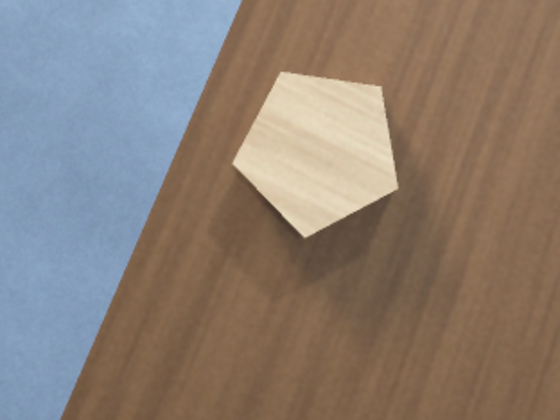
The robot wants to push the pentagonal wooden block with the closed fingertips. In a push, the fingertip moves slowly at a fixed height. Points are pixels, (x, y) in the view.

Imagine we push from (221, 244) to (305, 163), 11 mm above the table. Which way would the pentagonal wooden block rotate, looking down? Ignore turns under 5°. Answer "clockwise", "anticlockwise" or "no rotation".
no rotation
